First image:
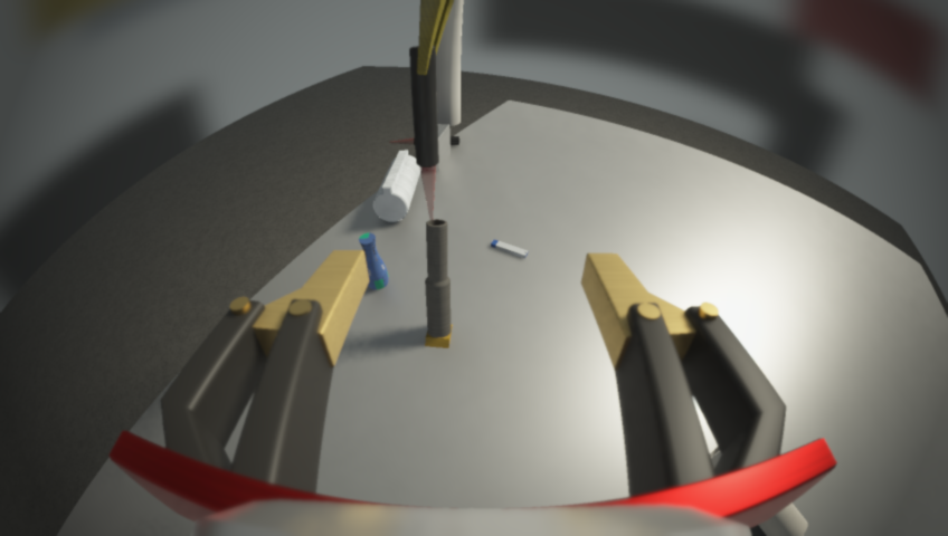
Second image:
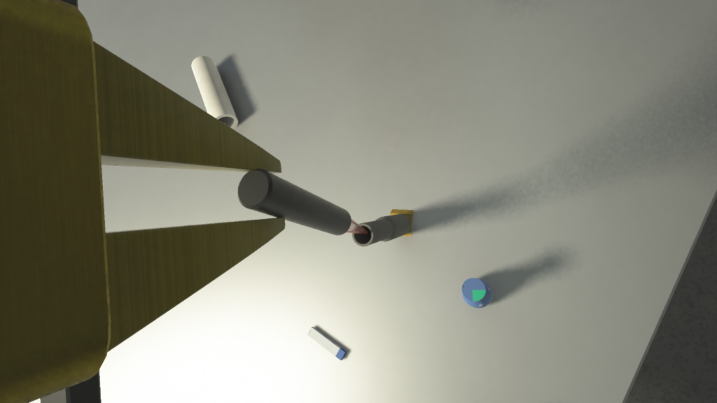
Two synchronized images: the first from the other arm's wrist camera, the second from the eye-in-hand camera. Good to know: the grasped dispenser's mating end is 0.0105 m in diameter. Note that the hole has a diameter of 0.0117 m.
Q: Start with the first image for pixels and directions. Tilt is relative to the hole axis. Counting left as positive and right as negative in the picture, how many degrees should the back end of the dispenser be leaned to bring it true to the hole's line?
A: -2°
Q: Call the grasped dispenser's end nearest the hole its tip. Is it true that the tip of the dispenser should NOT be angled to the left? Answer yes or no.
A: no
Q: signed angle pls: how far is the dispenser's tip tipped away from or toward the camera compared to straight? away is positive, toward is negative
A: +13°
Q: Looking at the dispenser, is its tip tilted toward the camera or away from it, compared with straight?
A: away
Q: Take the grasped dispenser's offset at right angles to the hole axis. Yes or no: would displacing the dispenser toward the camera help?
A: No
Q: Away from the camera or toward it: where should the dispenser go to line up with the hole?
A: Away from it
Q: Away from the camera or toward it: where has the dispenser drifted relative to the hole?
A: Toward it
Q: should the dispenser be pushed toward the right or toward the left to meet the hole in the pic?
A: toward the right
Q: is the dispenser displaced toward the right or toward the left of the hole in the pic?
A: toward the left
